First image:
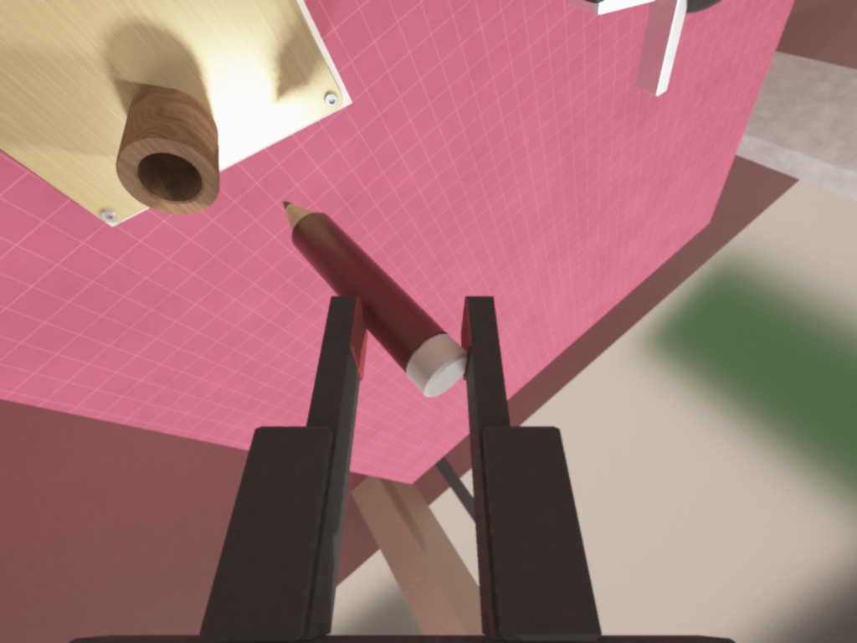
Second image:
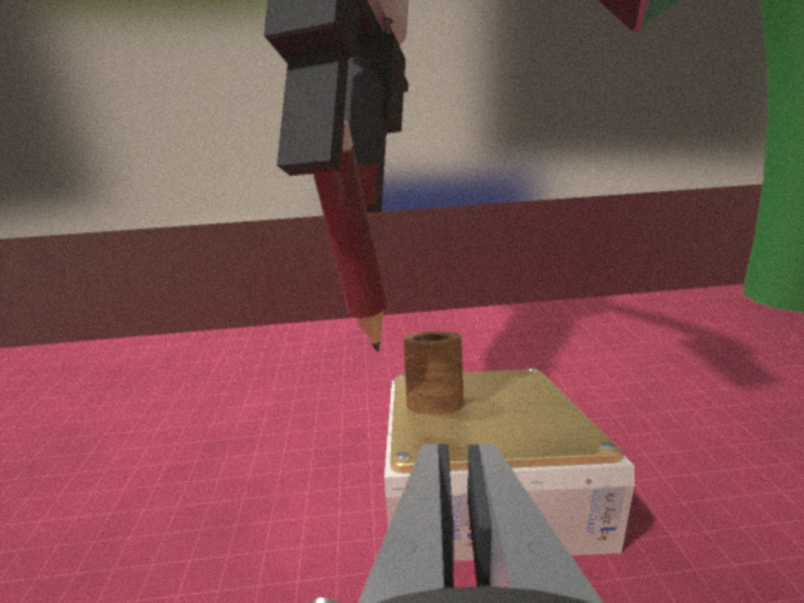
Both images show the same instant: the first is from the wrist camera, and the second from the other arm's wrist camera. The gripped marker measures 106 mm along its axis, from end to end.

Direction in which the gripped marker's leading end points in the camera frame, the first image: [-0.63, -0.63, 0.44]
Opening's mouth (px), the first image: (170, 179)
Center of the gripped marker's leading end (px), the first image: (284, 202)
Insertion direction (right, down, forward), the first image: [-0.31, -0.77, 0.56]

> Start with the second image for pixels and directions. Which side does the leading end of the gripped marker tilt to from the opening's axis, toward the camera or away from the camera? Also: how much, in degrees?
Away, 20°

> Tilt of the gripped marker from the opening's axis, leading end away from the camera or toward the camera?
Away

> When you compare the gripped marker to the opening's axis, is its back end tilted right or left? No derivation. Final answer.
Left

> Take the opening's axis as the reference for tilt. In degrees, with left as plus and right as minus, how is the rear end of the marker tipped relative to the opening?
+7°
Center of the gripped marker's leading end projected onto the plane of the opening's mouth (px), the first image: (284, 201)

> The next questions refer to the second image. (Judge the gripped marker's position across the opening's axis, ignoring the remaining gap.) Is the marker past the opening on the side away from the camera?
No

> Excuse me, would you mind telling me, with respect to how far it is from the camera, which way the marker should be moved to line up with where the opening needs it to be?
Farther from the camera
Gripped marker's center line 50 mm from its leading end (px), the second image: (355, 256)
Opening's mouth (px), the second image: (432, 336)
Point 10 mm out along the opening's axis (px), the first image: (169, 195)
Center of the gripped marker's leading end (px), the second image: (377, 350)
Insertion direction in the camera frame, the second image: [0.05, 0.99, 0.13]
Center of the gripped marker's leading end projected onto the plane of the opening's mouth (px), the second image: (377, 351)
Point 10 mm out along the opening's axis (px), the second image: (431, 318)

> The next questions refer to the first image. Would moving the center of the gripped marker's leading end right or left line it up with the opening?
Left

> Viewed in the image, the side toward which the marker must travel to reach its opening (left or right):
Left
